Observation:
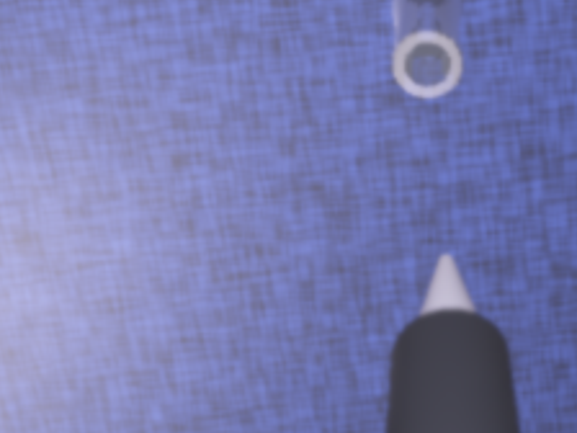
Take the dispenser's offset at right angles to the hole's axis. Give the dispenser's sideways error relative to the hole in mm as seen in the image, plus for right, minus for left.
+2.4 mm
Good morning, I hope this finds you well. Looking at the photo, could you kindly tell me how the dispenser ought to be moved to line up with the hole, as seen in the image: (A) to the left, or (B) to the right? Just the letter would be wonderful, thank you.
A
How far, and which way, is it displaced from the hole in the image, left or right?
2.4 mm right
